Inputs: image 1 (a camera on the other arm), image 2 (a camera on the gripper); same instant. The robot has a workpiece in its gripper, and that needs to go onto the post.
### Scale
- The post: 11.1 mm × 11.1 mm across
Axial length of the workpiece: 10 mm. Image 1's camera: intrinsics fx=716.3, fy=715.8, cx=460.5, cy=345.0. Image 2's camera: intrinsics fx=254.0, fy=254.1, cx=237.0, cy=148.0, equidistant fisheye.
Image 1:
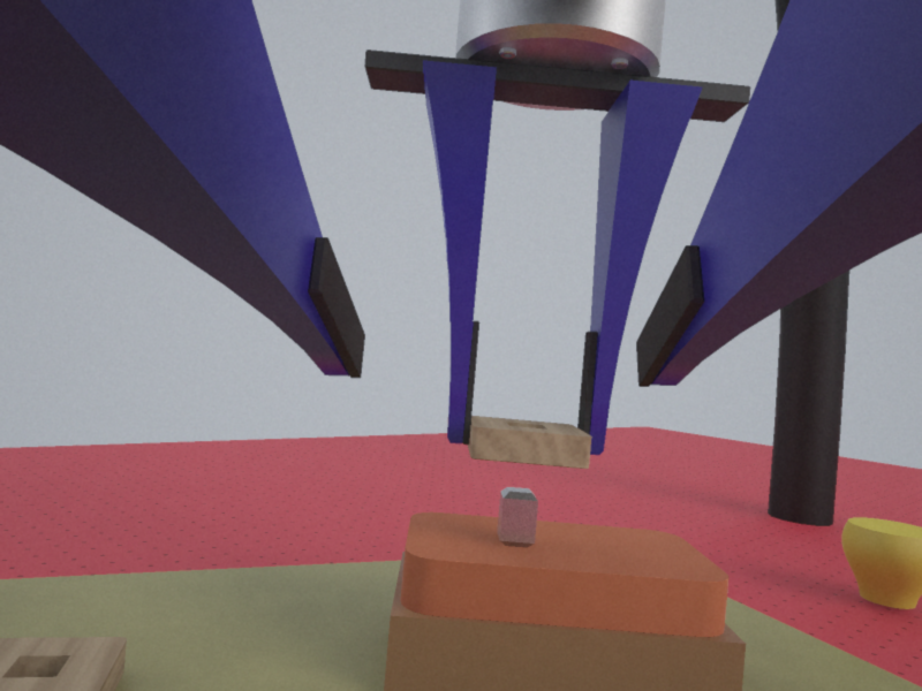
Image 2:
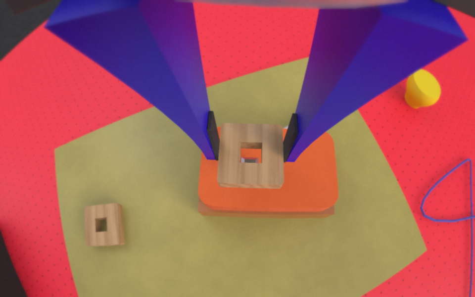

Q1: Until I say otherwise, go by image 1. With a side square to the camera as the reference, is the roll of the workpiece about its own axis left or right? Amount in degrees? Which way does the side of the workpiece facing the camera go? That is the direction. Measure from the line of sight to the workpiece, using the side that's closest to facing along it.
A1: Right, 7°
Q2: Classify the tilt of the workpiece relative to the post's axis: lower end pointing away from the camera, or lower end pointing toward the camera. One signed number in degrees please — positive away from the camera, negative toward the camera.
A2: 0
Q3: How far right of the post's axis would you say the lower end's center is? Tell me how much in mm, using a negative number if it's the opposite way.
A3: 0.3
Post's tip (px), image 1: (519, 489)
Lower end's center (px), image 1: (523, 455)
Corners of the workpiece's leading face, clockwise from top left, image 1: (466, 442), (568, 451), (589, 469), (470, 459)
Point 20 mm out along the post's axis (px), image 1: (525, 428)
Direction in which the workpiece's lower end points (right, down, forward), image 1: [-0.09, 1.00, 0.00]
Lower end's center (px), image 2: (250, 158)
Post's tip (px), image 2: (249, 164)
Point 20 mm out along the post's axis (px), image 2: (250, 153)
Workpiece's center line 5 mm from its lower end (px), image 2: (251, 155)
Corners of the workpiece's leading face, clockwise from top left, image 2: (222, 130), (280, 131), (281, 188), (218, 186)
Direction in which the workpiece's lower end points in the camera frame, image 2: [0.02, 0.38, 0.92]
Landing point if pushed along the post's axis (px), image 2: (250, 164)
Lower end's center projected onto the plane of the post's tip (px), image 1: (520, 489)
